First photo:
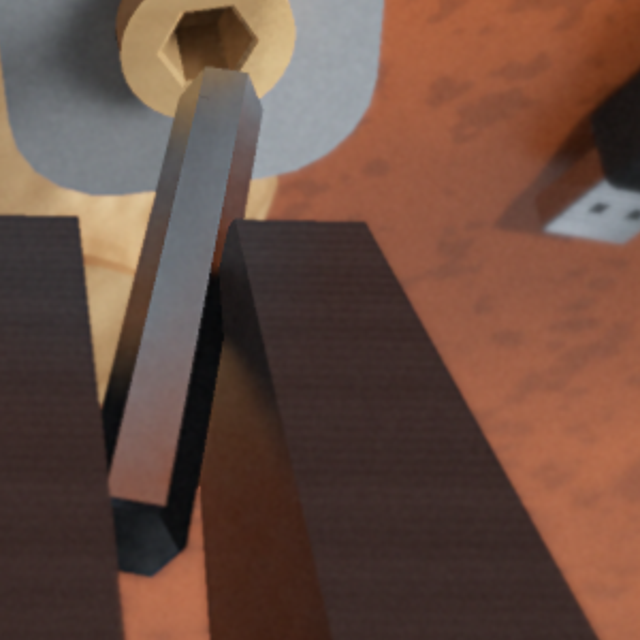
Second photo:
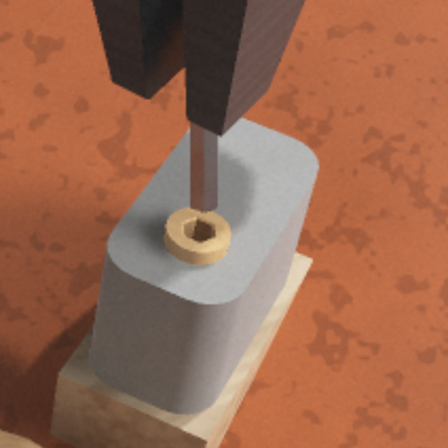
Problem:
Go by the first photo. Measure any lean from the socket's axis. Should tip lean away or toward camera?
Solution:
toward

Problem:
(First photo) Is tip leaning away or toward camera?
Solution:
away

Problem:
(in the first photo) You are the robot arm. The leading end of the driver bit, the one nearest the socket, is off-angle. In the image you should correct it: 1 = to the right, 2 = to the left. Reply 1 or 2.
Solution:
2

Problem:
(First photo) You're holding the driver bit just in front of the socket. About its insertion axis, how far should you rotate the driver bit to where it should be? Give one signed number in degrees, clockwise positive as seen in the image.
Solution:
-9°
